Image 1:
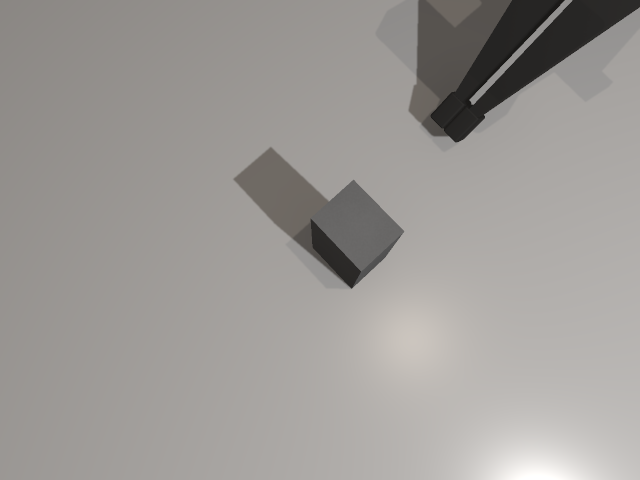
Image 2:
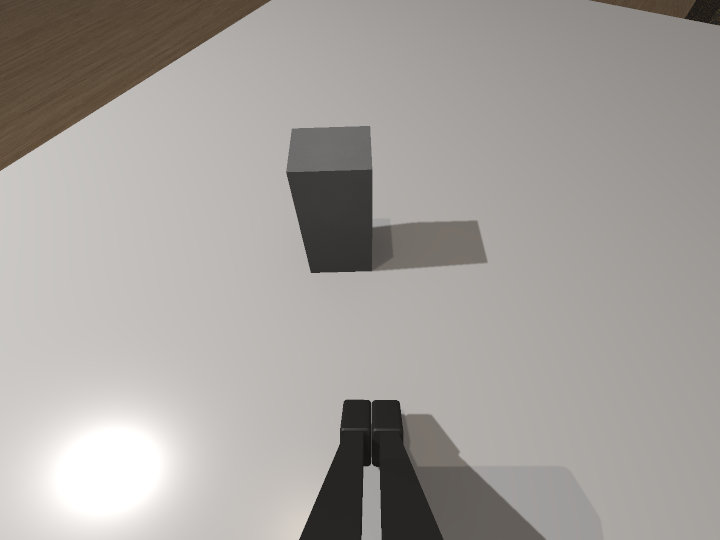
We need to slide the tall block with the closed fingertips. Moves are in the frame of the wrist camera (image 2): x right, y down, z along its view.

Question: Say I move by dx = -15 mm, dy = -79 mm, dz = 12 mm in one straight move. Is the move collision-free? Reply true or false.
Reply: false
